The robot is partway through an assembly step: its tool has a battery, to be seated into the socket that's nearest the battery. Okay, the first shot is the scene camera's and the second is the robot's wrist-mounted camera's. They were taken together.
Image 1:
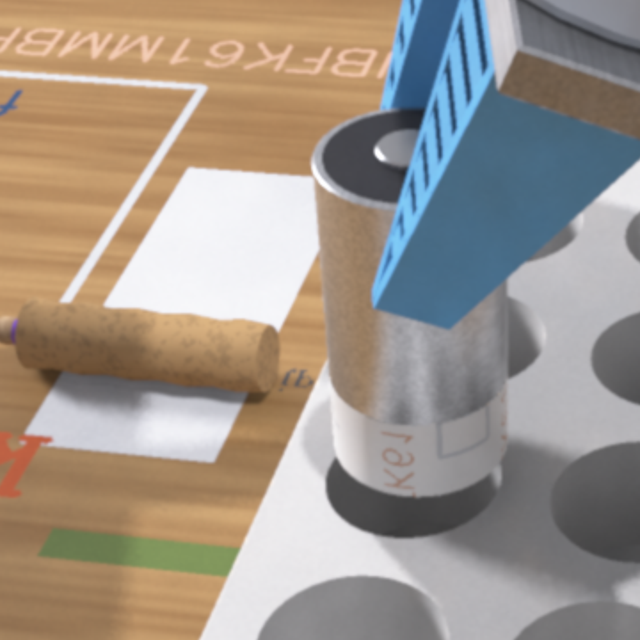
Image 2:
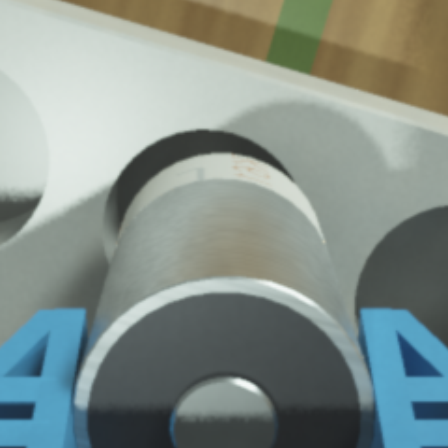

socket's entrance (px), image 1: (413, 477)
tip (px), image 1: (421, 440)
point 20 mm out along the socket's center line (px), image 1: (401, 374)
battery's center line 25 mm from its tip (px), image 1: (416, 306)
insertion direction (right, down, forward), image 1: [0.03, 0.76, 0.65]
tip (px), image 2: (220, 254)
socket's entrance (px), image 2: (204, 231)
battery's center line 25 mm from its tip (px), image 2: (221, 321)
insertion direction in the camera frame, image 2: [0.00, -0.26, 0.97]
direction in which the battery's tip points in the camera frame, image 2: [0.00, -0.31, 0.95]
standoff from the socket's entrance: 5.4 mm
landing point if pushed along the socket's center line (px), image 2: (220, 244)
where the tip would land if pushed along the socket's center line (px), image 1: (424, 467)
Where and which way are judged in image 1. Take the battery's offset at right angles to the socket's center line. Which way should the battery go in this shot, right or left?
It should go left.
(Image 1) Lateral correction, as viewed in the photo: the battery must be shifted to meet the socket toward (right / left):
Left
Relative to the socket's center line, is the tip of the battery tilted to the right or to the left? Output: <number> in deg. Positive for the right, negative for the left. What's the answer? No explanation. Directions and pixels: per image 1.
-3
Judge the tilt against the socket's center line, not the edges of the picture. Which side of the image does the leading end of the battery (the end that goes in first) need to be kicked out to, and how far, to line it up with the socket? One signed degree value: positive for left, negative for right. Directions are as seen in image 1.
-3°
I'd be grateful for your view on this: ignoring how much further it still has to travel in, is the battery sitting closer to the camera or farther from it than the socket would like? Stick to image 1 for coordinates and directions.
farther
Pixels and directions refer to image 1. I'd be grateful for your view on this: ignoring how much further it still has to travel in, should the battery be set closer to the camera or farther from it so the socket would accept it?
closer
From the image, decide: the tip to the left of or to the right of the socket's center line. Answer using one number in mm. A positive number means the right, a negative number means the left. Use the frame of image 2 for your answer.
2.1
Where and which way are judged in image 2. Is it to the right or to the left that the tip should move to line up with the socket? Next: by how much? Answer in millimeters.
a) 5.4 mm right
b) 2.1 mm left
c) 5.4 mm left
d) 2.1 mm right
b
